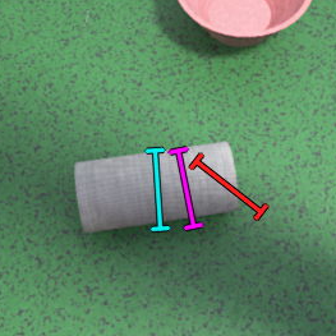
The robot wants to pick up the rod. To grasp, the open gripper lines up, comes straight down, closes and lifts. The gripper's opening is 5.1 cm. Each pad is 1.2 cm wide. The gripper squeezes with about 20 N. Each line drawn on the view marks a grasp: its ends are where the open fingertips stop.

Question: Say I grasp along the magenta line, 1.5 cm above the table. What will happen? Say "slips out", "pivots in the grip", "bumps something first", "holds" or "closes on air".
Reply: holds
